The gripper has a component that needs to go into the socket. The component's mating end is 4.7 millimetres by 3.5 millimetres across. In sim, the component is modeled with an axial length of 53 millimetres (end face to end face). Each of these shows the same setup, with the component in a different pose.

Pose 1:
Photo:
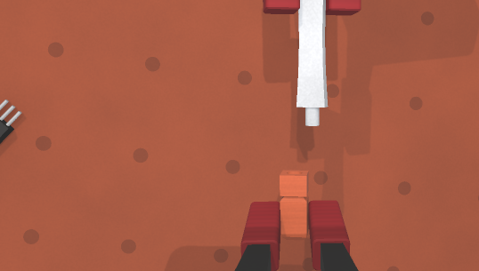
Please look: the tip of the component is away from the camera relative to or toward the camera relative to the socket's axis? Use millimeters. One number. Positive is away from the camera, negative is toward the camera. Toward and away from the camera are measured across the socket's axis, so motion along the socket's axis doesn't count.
-1
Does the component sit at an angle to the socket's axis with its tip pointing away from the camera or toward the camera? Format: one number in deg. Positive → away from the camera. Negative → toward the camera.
0.0
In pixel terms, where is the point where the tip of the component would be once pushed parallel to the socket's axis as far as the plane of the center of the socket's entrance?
(312, 173)
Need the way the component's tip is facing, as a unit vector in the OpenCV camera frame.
[0.01, 0.99, 0.16]

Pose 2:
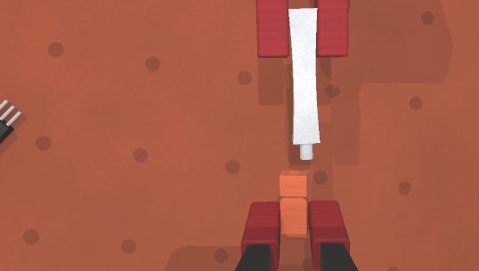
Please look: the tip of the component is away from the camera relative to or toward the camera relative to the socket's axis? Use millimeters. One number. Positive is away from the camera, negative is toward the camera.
10
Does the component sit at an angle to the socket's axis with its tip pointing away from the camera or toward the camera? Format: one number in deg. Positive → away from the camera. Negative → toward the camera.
4.5
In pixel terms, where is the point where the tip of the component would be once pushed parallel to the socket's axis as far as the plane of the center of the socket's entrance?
(306, 166)
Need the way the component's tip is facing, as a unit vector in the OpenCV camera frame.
[0.04, 0.97, 0.24]

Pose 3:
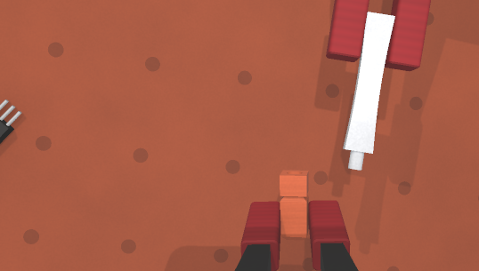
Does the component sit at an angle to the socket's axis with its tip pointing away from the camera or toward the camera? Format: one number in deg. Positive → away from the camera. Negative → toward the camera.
-8.0
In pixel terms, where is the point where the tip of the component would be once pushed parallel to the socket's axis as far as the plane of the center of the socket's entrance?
(354, 173)
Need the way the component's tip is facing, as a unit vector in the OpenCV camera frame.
[-0.15, 0.99, 0.03]

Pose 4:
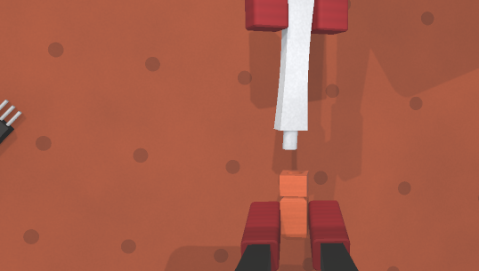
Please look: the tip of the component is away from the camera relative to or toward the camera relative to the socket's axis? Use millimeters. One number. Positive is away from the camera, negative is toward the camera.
-9
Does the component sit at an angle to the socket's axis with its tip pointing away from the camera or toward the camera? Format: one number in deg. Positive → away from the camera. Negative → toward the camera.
0.3
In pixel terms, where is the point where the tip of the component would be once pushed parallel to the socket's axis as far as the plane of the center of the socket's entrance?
(290, 179)
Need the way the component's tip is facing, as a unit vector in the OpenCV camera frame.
[-0.06, 0.98, 0.17]

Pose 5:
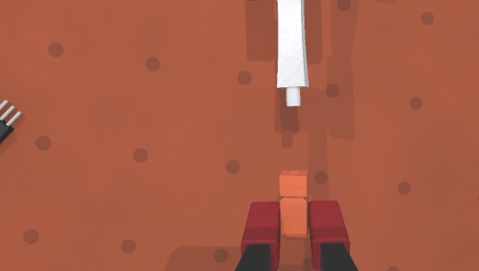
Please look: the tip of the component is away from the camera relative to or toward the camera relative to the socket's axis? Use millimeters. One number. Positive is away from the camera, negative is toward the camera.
-1
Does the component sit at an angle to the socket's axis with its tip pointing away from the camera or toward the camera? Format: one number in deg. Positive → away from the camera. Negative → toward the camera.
-5.4
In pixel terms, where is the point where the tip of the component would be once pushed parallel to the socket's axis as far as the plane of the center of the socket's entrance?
(294, 173)
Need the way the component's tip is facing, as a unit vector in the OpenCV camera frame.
[0.03, 1.00, 0.07]

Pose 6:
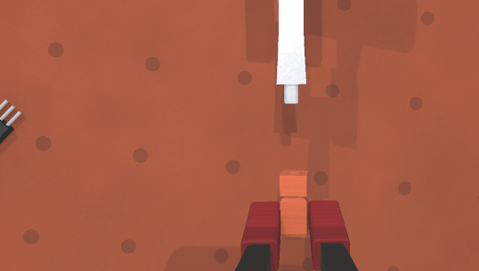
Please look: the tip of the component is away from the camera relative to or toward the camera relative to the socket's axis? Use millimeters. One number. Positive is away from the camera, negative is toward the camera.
-2
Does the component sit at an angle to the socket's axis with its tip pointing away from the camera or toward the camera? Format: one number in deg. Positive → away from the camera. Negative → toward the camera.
0.2
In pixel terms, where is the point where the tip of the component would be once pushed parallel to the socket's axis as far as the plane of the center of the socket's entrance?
(291, 174)
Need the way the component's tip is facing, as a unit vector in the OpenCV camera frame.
[0.00, 0.99, 0.16]

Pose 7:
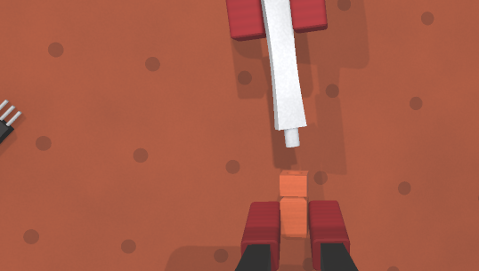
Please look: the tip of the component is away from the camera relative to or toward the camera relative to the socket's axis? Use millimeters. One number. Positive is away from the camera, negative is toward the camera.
-4
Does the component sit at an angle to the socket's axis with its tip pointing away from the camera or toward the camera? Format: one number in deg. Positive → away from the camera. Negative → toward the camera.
-1.5
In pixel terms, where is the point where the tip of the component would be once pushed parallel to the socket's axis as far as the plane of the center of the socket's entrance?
(293, 175)
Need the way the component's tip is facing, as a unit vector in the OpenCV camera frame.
[0.12, 0.98, 0.13]

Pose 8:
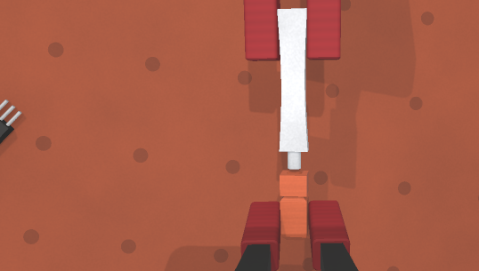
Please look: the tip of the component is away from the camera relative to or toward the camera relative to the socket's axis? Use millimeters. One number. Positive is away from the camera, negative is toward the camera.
0
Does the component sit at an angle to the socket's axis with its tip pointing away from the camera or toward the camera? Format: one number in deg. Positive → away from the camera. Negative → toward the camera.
0.0
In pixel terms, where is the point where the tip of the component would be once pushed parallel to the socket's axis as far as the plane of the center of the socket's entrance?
(294, 172)
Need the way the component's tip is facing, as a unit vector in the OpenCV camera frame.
[0.01, 0.99, 0.16]
